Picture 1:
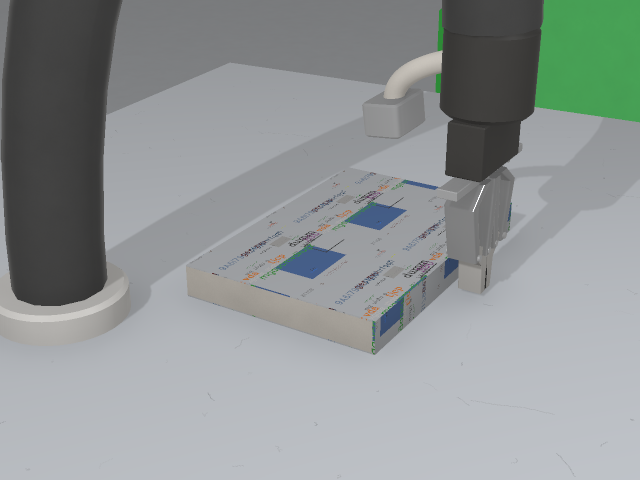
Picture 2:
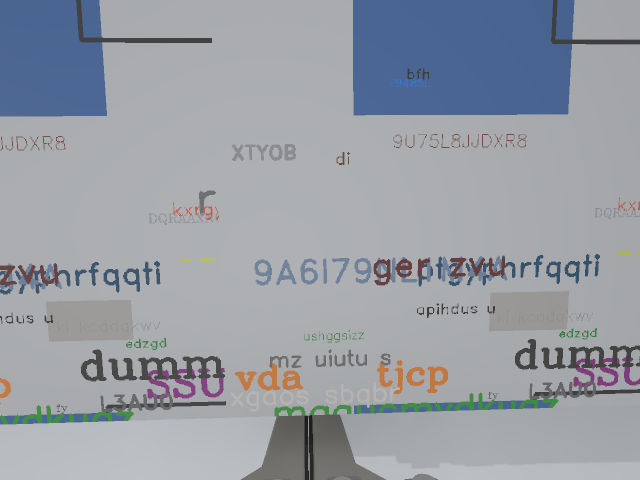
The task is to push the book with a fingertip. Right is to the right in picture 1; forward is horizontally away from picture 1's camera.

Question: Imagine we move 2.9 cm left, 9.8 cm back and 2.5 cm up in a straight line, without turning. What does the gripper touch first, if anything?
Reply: Nothing
